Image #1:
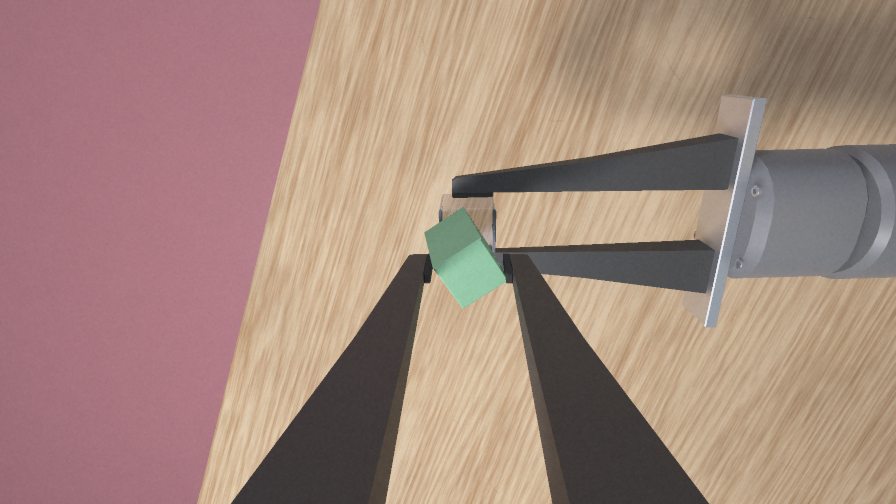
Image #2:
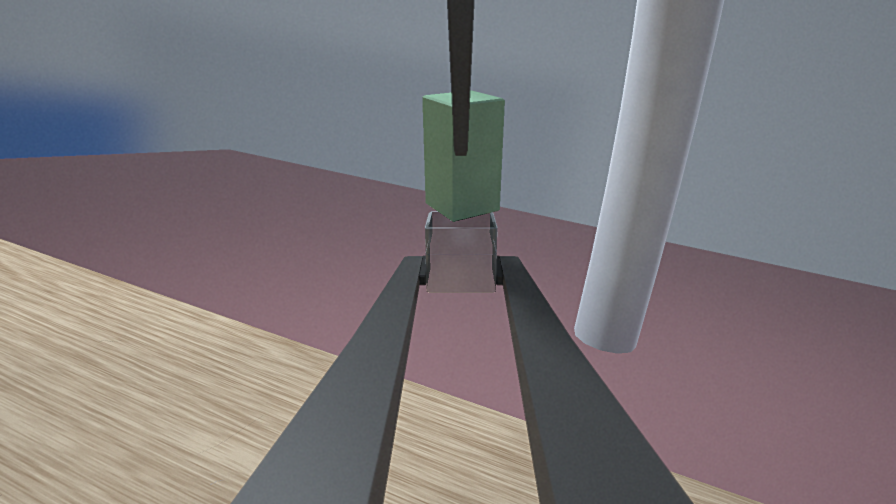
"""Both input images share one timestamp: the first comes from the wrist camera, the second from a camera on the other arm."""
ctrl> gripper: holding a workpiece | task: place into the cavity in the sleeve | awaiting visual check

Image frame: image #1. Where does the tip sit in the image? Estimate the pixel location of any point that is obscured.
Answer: (455, 237)

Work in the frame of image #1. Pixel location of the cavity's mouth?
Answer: (467, 235)

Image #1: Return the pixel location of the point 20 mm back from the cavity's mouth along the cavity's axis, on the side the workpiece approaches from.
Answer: (467, 252)

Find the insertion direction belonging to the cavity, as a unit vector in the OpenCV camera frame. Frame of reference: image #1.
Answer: [0.04, -0.38, 0.93]

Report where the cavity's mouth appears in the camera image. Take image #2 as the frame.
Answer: (461, 218)

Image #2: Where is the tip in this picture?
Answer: (462, 207)

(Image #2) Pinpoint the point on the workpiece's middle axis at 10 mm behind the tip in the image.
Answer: (462, 182)

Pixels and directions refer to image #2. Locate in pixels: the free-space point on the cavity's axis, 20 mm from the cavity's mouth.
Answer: (461, 163)

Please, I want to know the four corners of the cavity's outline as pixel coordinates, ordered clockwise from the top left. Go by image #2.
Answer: (432, 211), (490, 211), (493, 226), (428, 227)

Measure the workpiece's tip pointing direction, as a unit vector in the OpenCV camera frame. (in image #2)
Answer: [0.01, 0.89, 0.46]

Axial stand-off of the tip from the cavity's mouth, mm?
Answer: 3.0 mm

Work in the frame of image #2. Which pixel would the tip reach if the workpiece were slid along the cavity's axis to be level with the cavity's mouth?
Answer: (462, 215)

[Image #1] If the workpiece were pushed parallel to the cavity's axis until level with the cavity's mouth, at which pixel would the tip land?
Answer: (456, 234)

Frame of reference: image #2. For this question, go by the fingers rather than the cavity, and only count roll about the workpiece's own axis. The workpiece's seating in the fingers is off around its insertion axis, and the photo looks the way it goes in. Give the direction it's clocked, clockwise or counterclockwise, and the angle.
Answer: counterclockwise, 32°

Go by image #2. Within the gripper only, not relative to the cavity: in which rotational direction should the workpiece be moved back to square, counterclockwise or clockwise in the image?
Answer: Clockwise

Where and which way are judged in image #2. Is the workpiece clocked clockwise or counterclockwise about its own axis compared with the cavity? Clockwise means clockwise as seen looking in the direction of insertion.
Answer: counterclockwise

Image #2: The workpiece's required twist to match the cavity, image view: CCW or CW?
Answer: CW

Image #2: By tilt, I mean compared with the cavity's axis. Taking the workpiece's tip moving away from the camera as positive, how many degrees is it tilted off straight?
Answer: 10°

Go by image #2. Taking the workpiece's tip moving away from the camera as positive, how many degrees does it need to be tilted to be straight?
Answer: -10°

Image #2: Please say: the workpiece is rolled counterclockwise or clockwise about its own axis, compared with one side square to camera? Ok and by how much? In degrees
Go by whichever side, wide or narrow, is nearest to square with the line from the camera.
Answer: 32° counterclockwise

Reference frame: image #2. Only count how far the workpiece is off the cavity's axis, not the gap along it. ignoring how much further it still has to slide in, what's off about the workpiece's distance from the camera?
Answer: it's too far

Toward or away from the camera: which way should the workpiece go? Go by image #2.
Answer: Toward the camera

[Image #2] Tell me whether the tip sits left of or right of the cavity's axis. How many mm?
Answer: 0.4 mm right

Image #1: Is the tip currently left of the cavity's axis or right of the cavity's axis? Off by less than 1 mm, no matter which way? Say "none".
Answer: left

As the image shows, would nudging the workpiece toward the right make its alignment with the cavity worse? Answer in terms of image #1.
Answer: No
